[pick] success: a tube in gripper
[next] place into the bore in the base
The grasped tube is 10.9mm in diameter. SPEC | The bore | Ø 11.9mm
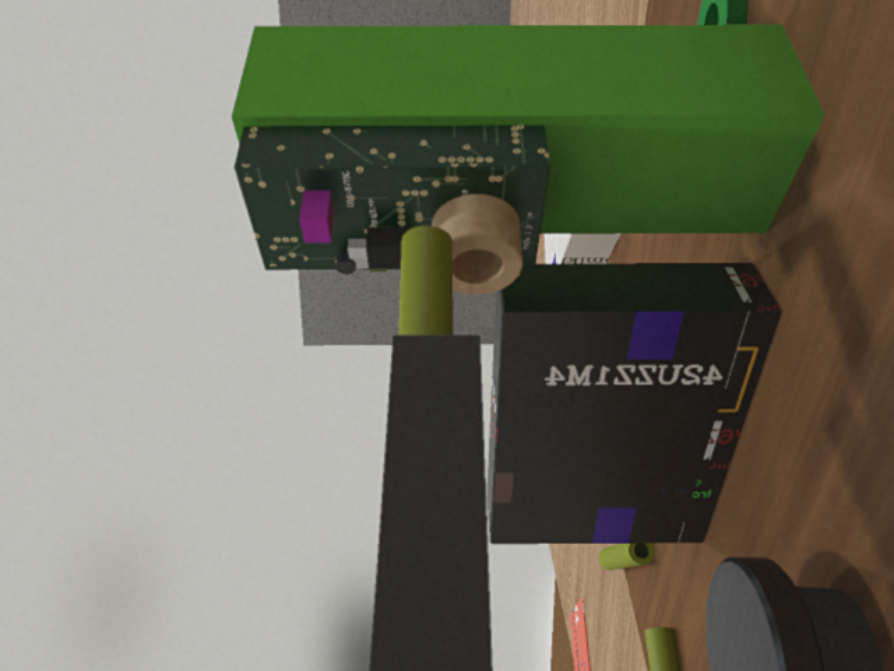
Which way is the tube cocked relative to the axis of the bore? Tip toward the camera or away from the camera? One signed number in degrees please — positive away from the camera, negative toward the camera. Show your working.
If it were straight, the tube would be seen about 47° from end-on
It's seen about 53° from end-on
Its tail end leans 53 - 47 = 6° away from the camera, so its tip points toward the camera
So: -6
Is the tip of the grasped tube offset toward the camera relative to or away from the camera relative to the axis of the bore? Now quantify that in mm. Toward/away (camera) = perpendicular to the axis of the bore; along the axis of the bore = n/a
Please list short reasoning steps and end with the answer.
Tip at [427, 241], bore at [477, 267]
Gap along the axis ≈ 0.6 mm
Pushed straight in, it lands at [427, 239]
Its miss has a component of 28.4 px toward the camera
Scale that way ≈ 3.04 px/mm
Offset = 28.4 / 3.04 = 9.3 mm
So: 9.3 mm toward
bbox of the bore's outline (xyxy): [450, 249, 503, 283]
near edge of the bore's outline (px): [477, 249]
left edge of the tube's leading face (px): [402, 241]
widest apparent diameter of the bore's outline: 53 px
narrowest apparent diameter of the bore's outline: 34 px
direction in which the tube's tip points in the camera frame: [0.00, -0.86, 0.51]
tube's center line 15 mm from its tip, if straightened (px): [426, 296]
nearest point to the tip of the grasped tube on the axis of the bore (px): [477, 269]
